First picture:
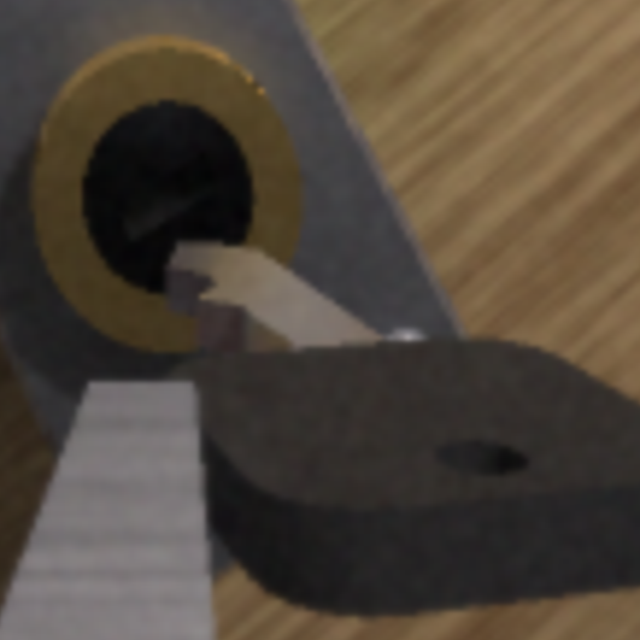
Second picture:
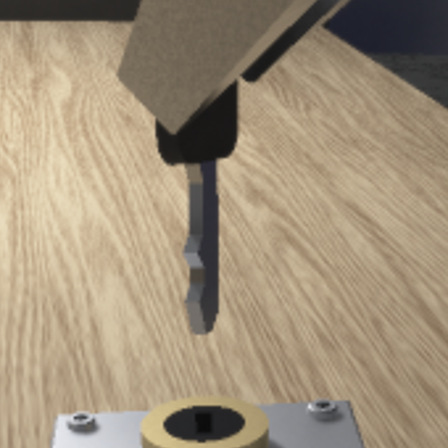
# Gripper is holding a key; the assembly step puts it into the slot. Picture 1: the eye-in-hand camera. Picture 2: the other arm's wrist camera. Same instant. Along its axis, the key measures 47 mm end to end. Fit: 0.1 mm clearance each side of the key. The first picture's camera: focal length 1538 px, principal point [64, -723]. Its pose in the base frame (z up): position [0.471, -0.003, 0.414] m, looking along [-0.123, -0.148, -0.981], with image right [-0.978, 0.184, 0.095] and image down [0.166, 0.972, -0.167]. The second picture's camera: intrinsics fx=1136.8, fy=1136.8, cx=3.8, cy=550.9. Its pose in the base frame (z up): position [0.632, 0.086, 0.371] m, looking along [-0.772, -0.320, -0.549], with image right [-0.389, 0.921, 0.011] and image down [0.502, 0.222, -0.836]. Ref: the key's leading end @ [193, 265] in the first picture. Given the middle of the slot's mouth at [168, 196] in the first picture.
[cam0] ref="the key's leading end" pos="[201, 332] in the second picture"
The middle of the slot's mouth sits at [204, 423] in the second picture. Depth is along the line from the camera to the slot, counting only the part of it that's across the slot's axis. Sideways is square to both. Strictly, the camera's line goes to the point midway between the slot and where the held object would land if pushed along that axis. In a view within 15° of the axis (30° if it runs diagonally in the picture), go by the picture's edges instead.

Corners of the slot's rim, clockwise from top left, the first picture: [115, 205], [203, 152], [220, 187], [132, 240]
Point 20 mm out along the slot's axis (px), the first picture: [199, 286]
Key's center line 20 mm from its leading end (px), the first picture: [295, 350]
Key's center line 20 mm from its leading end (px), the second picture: [200, 204]
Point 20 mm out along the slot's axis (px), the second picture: [201, 310]
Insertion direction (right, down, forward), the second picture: [0.11, 0.84, 0.53]
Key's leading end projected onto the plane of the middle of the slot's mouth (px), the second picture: [203, 423]
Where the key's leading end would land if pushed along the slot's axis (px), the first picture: [168, 194]
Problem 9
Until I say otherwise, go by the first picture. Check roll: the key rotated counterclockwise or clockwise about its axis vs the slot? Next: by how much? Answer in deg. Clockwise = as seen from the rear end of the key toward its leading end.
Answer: Clockwise, 28°
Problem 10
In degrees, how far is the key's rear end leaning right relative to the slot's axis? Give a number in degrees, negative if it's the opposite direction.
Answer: 11
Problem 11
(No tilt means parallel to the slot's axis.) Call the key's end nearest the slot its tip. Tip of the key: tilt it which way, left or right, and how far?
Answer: 11° to the right
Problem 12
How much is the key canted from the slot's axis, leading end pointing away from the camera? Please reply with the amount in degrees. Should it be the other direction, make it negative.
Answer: 1
